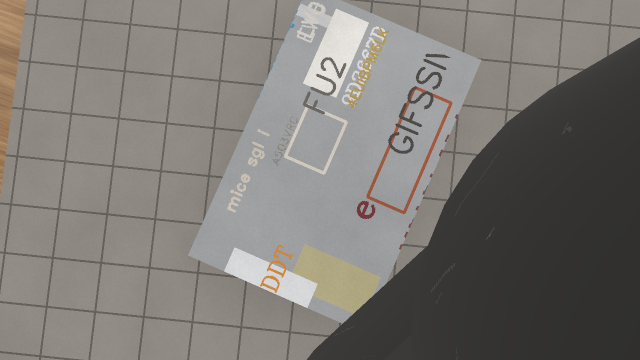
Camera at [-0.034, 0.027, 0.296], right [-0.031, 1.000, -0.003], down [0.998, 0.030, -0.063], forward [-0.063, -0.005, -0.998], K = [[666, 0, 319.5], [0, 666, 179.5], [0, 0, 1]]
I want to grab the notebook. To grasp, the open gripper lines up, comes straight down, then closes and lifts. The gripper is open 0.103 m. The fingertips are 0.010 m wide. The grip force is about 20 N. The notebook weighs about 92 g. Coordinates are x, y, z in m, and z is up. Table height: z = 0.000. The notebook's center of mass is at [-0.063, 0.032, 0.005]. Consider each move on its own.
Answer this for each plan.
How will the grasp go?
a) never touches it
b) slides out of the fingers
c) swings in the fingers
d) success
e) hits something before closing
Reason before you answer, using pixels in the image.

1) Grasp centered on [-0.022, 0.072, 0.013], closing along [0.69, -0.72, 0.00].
Open fingertips: [337, 338] and [516, 174]
Their height above the table: 0.013 m
Way in: clear.
Between the pads: nothing. They close 0.002 m short of it.
Answer: a

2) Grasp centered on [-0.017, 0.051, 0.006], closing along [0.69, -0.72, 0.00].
Open fingertips: [287, 345] and [461, 185]
Their height above the table: 0.006 m
Way in: clear.
The fingers overlap it by 0.005 m from their tips.
They meet a corner or a slope.
That's too steep for friction to hold.
Answer: b

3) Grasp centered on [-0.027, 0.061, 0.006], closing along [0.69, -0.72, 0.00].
Open fingertips: [311, 321] and [485, 161]
Their height above the table: 0.006 m
Way in: clear.
The fingers overlap it by 0.005 m from their tips.
They meet a corner or a slope.
That's too steep for friction to hold.
Answer: b

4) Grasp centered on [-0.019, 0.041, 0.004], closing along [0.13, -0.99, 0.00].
Open fingertips: [236, 270] and [471, 247]
Their height above the table: 0.004 m
Way in: a finger hits the notebook at [213, 264].
Answer: e

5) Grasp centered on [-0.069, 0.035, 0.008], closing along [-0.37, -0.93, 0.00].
Open fingertips: [234, 97] and [451, 190]
Their height above the table: 0.008 m
Way in: clear.
The fingers overlap it by 0.003 m from their tips.
Width at the pads: 0.081 m
Once gripped, the pads press on it head-on.
Weight: about 92 g
Center of mass: [335, 158], 0.007 m horizontally from the middle of where it's gripped
The pads can hold that.
Answer: d
